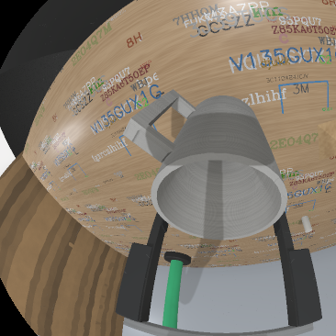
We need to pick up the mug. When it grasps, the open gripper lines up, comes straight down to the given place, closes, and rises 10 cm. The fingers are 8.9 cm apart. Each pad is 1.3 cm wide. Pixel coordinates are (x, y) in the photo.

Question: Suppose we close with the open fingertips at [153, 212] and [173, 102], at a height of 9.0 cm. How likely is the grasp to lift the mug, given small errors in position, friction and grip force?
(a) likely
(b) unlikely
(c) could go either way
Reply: c
